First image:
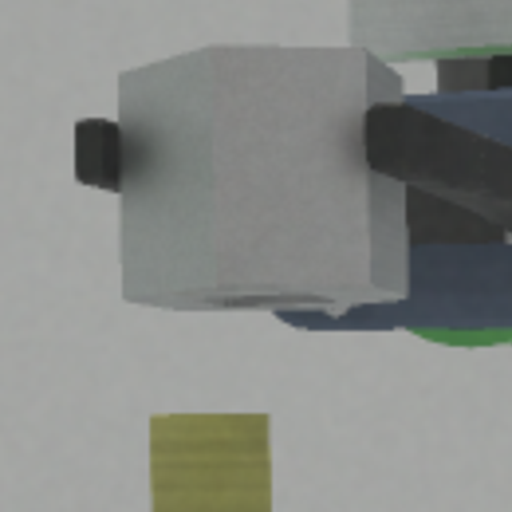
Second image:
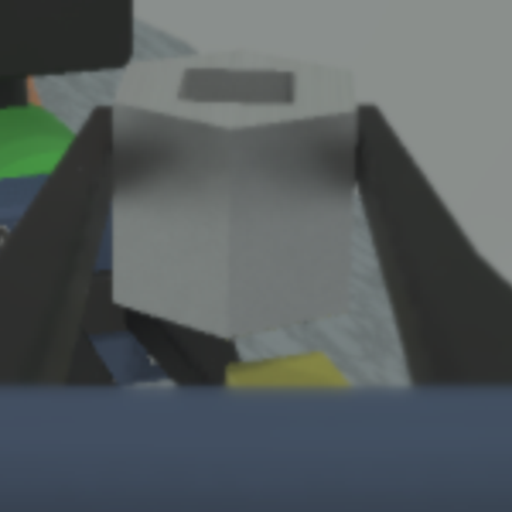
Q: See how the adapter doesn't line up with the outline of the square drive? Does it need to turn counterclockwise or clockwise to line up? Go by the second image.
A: counterclockwise

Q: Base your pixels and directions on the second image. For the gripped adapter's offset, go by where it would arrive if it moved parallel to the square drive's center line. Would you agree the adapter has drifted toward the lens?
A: No

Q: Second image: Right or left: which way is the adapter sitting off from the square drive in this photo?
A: left
